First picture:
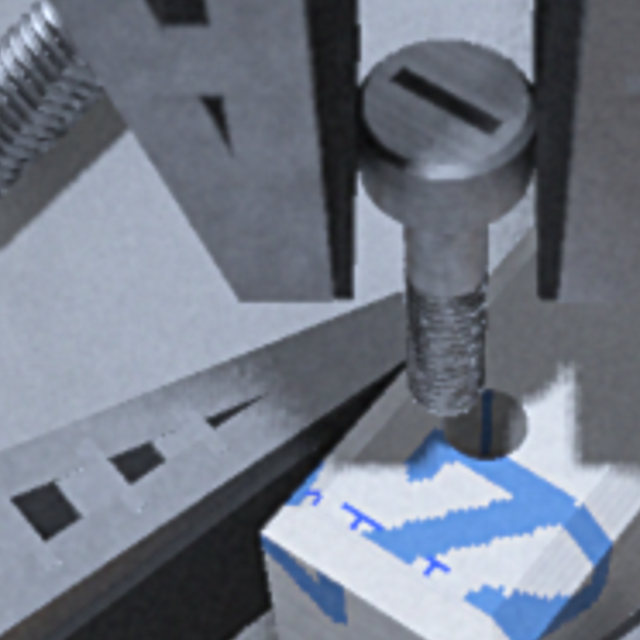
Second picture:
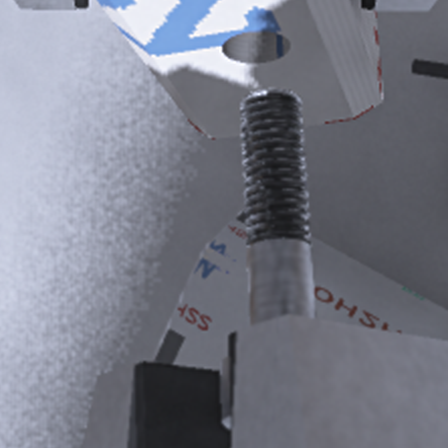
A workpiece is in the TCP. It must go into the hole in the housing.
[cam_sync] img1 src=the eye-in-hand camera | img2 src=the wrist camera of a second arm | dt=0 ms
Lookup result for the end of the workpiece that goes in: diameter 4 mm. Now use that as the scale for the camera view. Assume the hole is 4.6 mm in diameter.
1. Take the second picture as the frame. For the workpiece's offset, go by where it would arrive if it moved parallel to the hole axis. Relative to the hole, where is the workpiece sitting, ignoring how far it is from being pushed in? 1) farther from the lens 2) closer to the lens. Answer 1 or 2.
2
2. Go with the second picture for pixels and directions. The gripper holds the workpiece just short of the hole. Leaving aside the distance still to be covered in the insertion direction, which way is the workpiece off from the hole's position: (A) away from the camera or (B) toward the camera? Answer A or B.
B
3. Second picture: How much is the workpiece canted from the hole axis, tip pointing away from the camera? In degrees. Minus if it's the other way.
0
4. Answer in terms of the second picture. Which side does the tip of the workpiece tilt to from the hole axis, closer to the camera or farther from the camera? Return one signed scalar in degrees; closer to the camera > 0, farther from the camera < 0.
0
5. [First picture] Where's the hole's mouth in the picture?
(485, 424)
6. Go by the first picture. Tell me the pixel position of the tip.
(446, 385)
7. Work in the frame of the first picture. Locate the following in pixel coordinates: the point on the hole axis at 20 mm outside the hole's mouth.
(494, 169)
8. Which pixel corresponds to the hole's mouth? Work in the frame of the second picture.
(256, 47)
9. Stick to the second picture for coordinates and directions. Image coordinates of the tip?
(271, 101)
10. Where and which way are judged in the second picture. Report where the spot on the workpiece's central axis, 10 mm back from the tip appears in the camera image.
(279, 253)
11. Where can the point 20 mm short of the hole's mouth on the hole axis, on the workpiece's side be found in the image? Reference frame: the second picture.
(271, 346)
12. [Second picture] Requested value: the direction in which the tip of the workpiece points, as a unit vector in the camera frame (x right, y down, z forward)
[-0.04, -0.95, 0.31]
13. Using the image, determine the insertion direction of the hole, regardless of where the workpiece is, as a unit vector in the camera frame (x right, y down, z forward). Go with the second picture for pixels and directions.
[-0.04, -0.95, 0.31]
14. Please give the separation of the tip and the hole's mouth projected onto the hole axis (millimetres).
4.9 mm
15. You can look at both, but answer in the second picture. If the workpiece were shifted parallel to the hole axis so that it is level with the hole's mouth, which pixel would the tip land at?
(267, 31)
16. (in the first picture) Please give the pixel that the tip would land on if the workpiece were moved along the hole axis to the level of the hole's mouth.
(446, 438)
